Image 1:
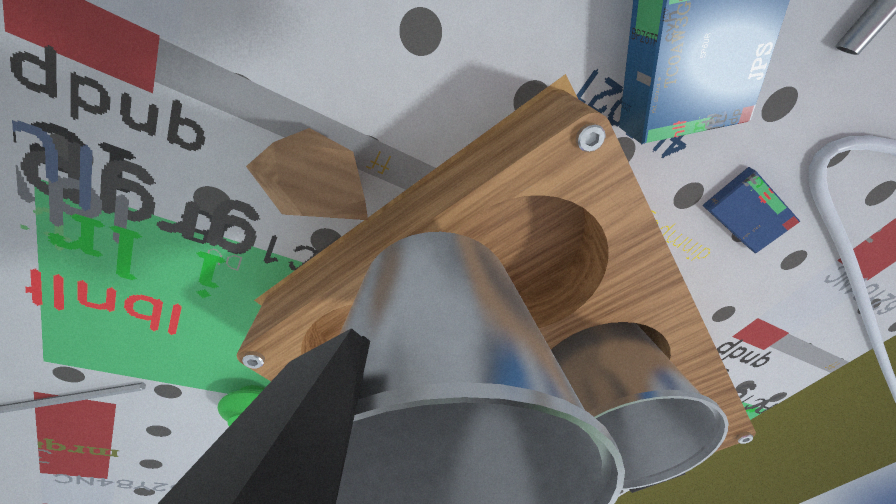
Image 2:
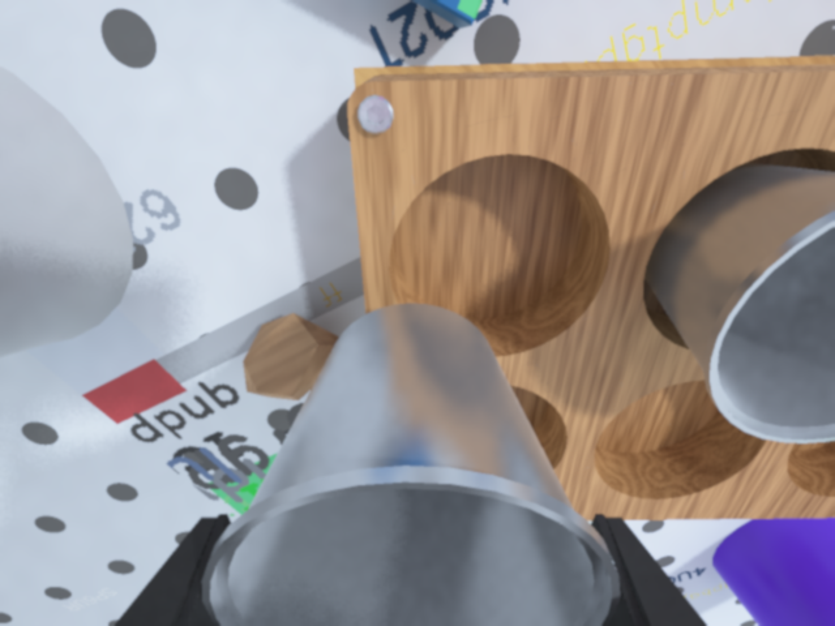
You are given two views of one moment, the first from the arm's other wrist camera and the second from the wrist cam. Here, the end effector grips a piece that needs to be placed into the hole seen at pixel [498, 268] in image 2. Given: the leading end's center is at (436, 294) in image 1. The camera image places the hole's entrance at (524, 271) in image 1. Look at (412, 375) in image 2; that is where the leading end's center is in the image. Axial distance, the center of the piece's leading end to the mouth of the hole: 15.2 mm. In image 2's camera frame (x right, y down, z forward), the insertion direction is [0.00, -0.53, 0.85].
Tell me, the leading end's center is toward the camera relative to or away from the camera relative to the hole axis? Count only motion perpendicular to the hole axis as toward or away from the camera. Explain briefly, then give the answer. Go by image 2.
Image 2: leading end at (412, 375), hole at (498, 268)
Image 1: leading end at (436, 294), hole at (524, 271)
Let g be the gap along the axis, d the offset away from image 2's camera, and s the offset to the right in image 2
s ≈ -23.1 mm
In image 2 it looks 15.2 mm out along the axis: 0.45 g + 0.87 d + 0.22 s = 15.2
In image 1 it looks -23.1 mm across the axis (right is positive): -0.92 d + 0.38 s = -23.1
Solving: g = 15.0 mm, d = 15.6 mm
Answer: away
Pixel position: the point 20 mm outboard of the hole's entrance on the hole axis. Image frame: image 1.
(542, 317)
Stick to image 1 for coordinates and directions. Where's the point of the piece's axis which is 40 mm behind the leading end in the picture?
(444, 443)
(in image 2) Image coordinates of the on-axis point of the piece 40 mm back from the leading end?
(411, 544)
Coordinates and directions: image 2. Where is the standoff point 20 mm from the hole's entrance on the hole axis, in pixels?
(514, 312)
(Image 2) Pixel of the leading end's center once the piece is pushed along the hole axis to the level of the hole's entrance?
(412, 338)
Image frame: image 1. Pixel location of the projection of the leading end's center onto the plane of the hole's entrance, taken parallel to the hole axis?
(434, 260)
